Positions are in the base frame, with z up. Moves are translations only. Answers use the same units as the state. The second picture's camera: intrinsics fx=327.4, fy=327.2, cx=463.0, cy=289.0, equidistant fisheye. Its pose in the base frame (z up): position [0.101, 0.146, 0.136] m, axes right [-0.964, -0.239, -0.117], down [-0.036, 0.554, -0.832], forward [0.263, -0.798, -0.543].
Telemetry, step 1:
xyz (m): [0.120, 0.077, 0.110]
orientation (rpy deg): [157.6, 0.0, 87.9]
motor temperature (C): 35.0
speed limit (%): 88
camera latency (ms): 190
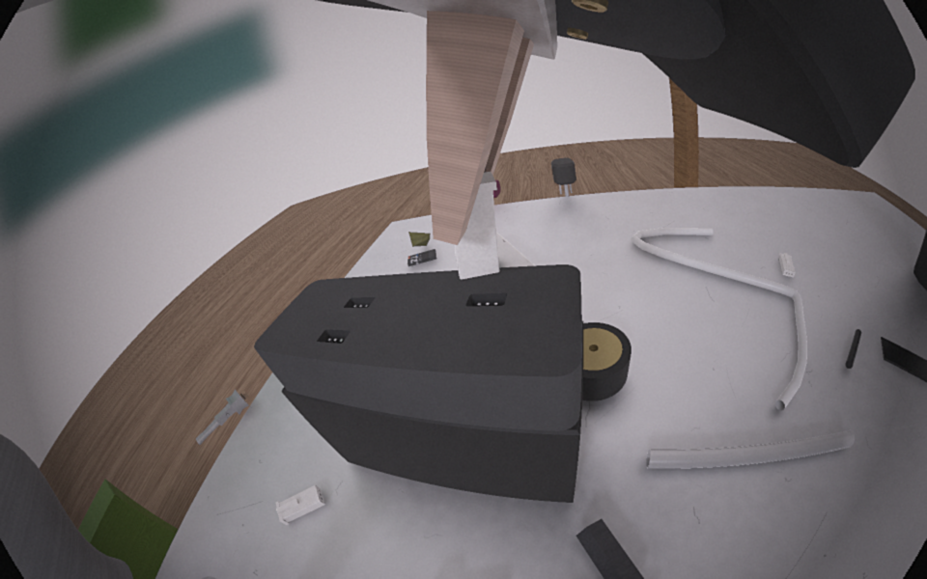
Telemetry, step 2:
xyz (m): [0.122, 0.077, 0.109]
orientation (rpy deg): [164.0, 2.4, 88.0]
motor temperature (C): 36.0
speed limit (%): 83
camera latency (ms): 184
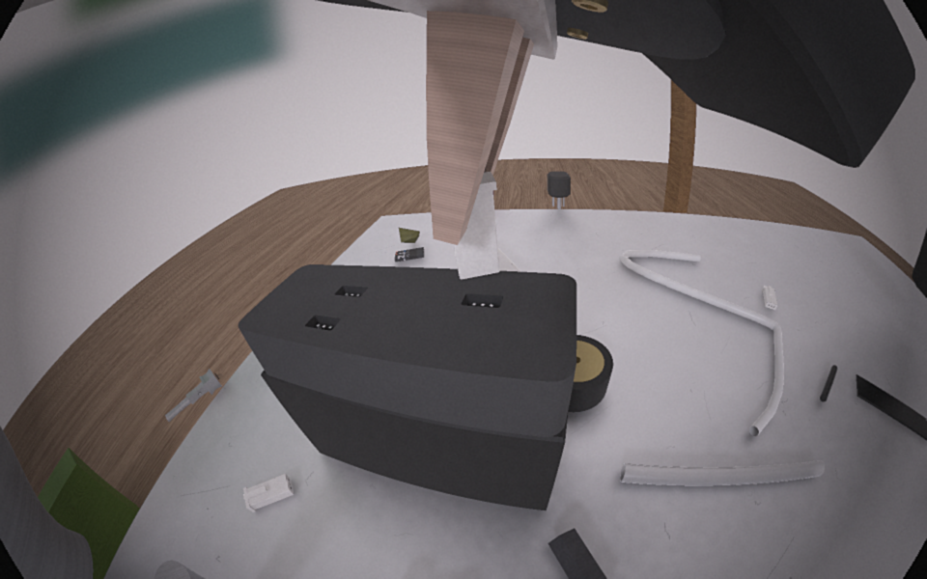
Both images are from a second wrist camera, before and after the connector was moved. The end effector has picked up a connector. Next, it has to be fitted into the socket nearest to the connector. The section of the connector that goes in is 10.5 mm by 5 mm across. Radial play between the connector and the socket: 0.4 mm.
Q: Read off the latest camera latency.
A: 184 ms

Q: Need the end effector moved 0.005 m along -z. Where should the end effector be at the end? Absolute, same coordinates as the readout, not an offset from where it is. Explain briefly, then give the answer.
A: Now at [0.122, 0.077, 0.109]
Move by [0.000, 0.000, -0.005]
x: 0.122 + 0.000 = 0.122
y: 0.077 + 0.000 = 0.077
z: 0.109 - 0.005 = 0.104
Answer: [0.122, 0.077, 0.104]
